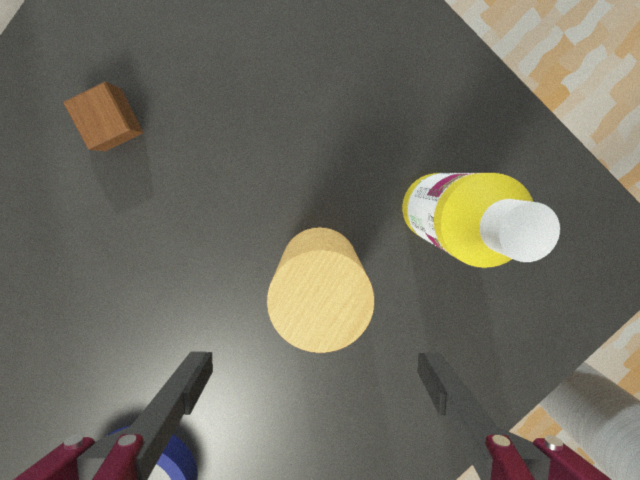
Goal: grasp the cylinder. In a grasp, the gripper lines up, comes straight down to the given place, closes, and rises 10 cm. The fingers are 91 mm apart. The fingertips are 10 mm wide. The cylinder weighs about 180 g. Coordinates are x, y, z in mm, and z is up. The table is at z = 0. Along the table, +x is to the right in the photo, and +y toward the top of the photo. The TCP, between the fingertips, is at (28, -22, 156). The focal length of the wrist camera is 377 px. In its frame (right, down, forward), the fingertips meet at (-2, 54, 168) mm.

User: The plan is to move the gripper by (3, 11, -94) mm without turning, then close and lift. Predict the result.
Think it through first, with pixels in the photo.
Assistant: Open fingertips: (253, 279) and (386, 280)
Their height above the table: 62 mm
Way in: clear.
The fingers overlap it by 33 mm from their tips.
Width at the pads: 63 mm
Once gripped, the pads press on it about 5° from head-on.
Weight: about 180 g
Center of mass: (320, 280), 5 mm horizontally from the middle of where it's gripped
The pads can hold that.
Answer: It's held firmly, and lifts cleanly.

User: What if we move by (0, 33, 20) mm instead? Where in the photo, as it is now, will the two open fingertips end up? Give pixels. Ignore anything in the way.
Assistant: (194, 306) and (435, 307)

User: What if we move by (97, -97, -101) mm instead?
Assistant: (383, 414) and (504, 415)
